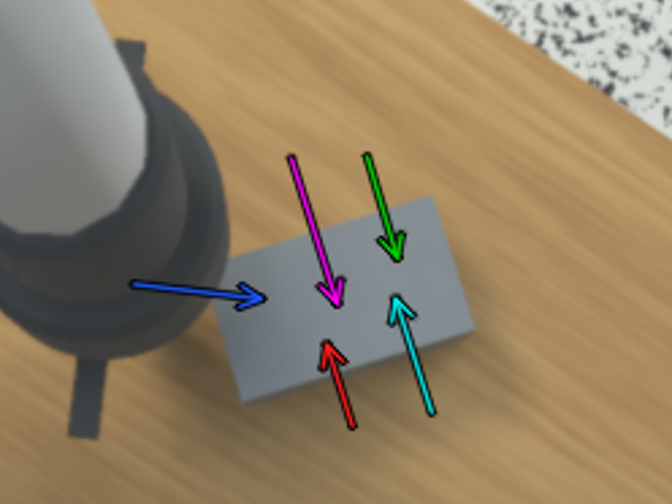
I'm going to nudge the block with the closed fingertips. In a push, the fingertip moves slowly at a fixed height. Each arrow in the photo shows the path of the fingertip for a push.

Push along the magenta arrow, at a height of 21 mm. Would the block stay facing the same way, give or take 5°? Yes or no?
Yes
